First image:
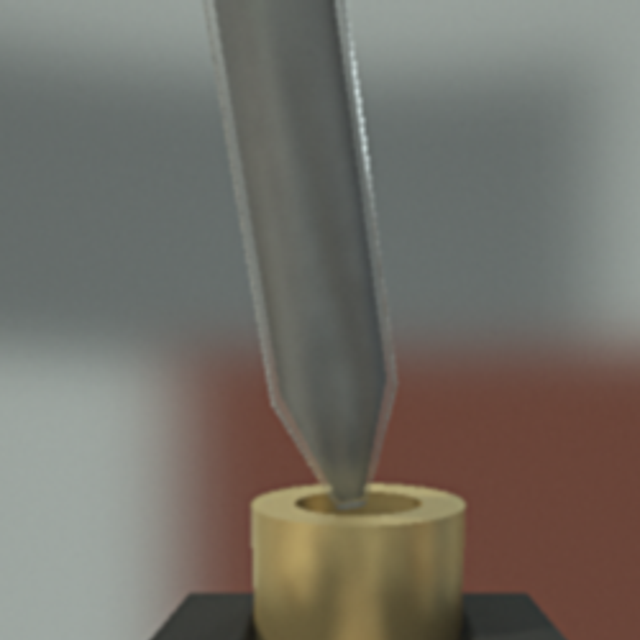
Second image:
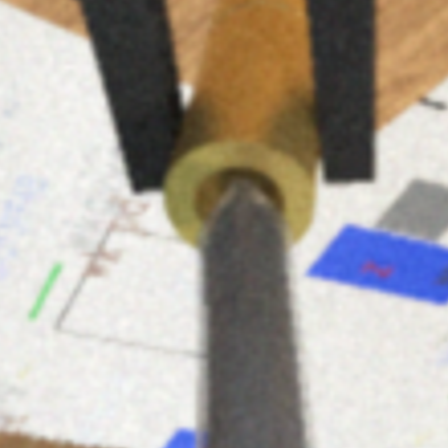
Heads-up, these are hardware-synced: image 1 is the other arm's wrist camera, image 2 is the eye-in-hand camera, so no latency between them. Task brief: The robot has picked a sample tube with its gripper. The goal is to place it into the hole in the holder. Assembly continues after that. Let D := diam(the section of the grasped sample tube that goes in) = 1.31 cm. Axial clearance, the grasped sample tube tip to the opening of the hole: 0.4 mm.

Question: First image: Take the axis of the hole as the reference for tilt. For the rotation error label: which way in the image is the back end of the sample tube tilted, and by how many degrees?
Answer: Left, 8°
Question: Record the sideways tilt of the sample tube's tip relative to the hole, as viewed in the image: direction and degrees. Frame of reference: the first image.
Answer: Right, 8°
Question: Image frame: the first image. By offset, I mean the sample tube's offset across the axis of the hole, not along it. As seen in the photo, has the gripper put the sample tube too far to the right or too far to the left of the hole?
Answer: It has put it too far to the left.
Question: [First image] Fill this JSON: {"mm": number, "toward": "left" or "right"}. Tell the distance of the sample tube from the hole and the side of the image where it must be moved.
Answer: {"mm": 0.7, "toward": "right"}
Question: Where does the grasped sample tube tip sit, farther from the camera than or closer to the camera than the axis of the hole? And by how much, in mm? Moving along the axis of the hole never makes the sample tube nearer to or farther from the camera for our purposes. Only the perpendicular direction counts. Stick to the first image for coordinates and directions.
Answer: 3.4 mm closer
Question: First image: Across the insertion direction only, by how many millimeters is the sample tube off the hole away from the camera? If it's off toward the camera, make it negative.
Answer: -3.4 mm
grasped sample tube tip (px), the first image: [351, 505]
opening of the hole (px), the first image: [358, 502]
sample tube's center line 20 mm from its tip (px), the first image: [321, 311]
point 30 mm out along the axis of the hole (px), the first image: [358, 209]
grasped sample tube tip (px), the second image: [241, 187]
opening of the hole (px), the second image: [239, 203]
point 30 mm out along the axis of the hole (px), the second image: [212, 362]
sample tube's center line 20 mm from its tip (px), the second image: [246, 283]
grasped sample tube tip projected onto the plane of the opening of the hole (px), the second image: [241, 185]
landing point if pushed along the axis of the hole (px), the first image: [351, 509]
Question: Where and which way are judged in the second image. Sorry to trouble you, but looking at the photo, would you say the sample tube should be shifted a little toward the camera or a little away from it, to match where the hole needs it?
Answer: away
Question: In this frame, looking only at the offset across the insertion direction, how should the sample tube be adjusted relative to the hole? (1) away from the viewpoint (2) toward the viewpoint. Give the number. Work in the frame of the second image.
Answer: 1
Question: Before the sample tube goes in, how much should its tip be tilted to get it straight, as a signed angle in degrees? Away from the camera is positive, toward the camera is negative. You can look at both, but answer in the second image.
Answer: -2°
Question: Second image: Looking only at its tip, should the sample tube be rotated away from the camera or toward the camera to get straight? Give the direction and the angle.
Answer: Toward the camera, 2°
